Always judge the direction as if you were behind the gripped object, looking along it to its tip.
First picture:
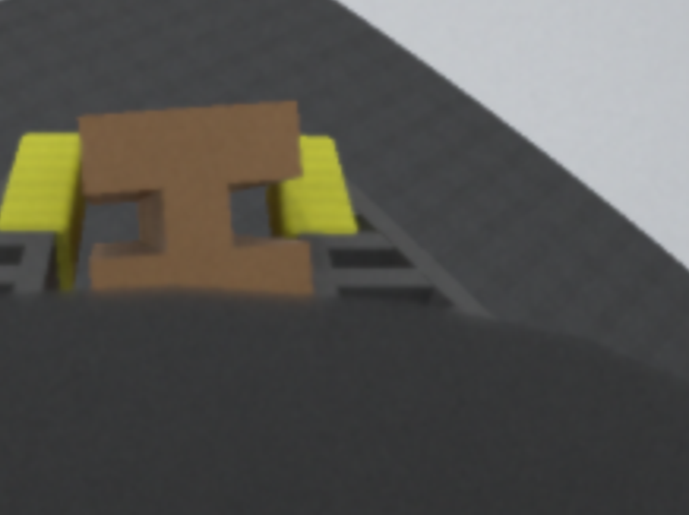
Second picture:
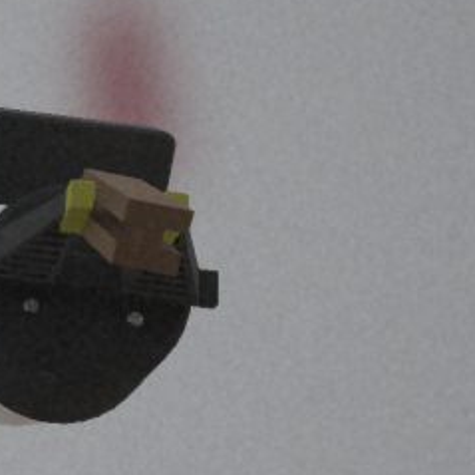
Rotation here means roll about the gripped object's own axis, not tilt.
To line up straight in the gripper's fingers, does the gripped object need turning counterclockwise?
No
